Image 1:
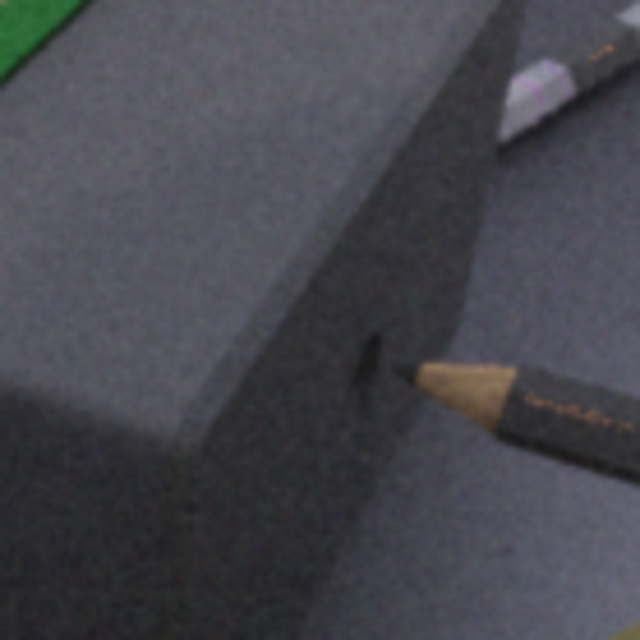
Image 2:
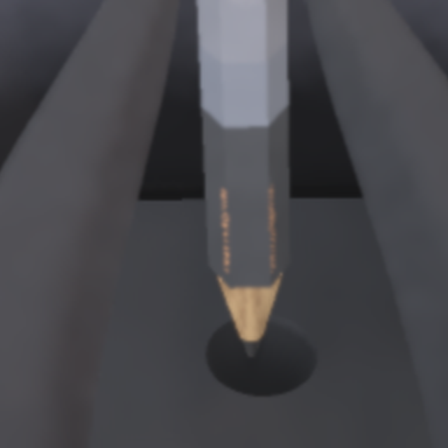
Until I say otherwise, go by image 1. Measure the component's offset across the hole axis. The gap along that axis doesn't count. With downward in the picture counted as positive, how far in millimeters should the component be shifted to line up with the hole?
+3.2 mm
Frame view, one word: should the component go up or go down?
down
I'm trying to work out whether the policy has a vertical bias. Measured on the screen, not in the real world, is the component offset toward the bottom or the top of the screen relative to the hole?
Top
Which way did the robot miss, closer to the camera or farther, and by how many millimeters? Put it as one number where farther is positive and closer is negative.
-1.0 mm
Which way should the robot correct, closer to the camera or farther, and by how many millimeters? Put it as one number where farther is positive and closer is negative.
+1.0 mm
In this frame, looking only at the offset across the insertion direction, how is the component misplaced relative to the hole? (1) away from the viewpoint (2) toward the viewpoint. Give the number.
2
